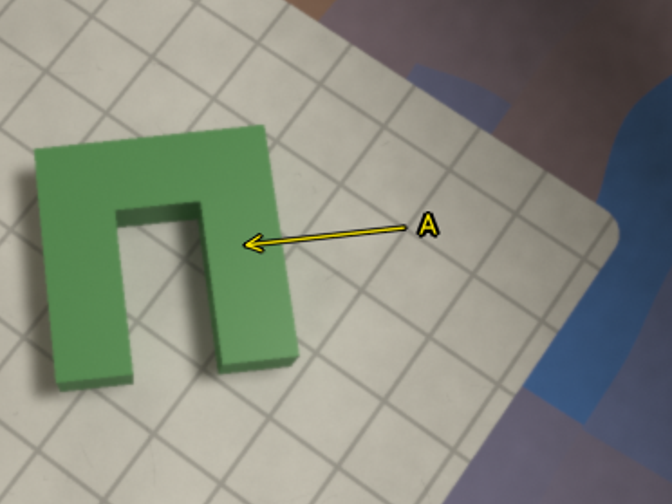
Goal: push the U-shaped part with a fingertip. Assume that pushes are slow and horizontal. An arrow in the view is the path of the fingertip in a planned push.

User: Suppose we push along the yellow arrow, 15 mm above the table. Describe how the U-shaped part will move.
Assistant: It slides along with almost no turn.
